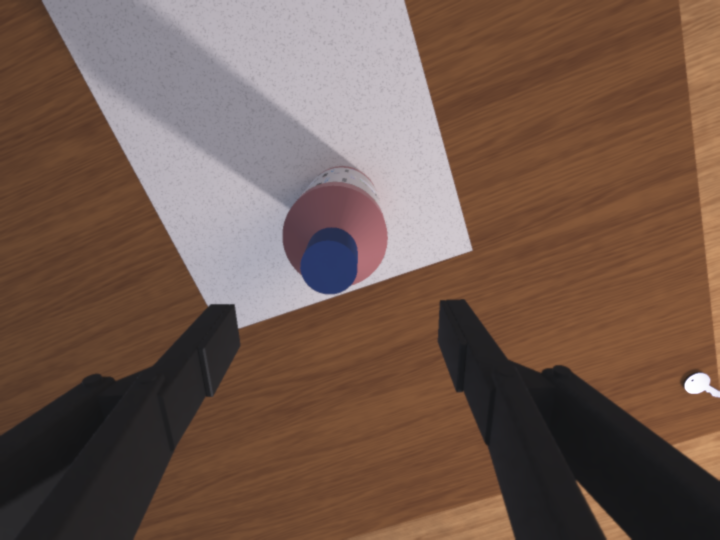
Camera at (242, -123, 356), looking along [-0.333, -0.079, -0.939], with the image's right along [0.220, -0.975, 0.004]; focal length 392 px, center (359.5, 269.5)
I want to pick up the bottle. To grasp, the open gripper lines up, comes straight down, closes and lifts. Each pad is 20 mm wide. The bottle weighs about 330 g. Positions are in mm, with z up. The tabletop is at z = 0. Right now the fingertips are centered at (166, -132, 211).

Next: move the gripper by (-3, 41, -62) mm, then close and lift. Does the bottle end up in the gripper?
No.
